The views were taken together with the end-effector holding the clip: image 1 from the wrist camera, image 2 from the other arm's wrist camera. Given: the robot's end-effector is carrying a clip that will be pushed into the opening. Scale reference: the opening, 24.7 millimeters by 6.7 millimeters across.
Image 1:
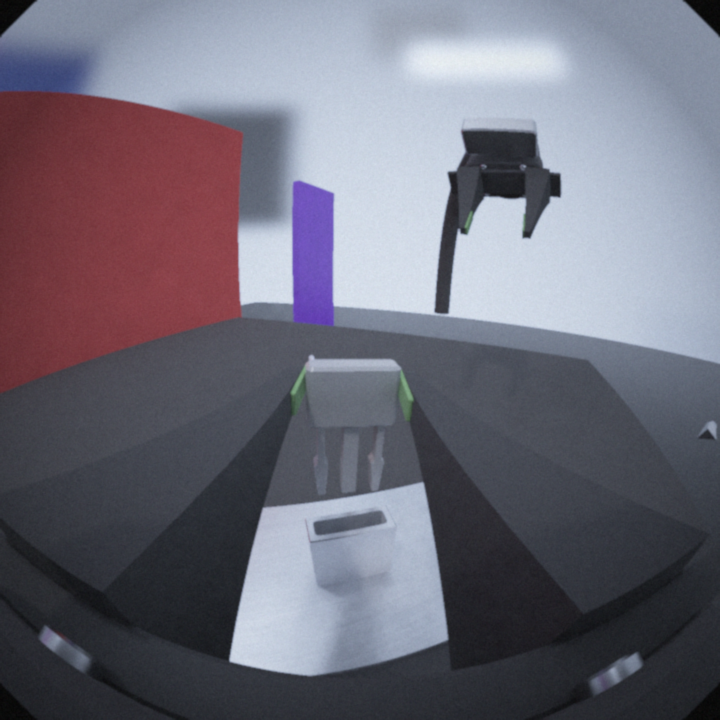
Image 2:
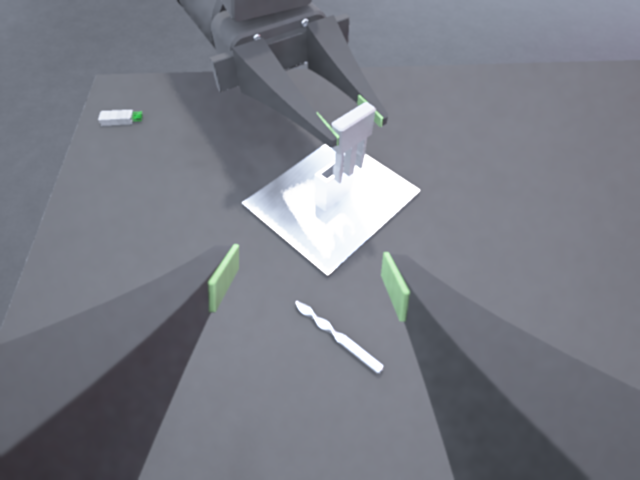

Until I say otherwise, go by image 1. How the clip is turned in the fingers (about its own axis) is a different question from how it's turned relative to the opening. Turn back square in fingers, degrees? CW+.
+10°

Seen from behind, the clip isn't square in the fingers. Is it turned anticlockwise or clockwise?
anticlockwise

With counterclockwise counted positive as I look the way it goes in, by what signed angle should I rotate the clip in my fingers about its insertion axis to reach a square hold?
-10°

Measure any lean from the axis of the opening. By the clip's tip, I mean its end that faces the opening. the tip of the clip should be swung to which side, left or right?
right

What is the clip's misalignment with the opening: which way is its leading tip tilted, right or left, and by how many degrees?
Left, 3 degrees

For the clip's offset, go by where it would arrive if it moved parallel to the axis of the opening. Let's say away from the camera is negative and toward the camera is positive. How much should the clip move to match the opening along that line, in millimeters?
+12.7 mm

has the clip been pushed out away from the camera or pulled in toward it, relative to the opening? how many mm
pushed out away from the camera, 12.7 mm

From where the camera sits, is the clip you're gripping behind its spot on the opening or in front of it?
Behind

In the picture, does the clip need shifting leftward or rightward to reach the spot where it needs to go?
It needs shifting rightward.

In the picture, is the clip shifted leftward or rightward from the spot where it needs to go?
It's shifted leftward.

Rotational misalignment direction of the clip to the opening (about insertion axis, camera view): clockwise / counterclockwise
clockwise
